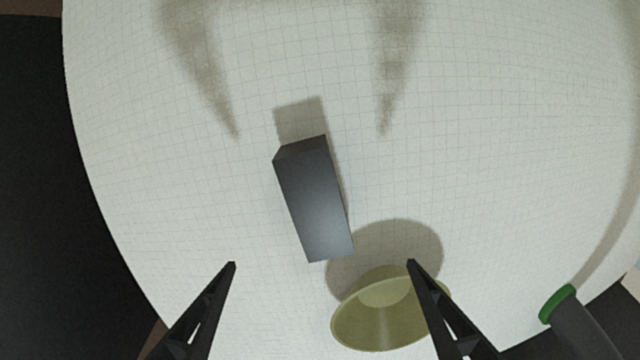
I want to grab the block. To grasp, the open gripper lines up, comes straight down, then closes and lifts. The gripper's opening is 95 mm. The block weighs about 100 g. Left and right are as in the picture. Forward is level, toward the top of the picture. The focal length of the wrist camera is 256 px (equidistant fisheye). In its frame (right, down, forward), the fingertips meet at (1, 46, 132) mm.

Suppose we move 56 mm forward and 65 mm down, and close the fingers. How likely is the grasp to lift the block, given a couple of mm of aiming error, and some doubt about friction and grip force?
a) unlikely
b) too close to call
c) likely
a
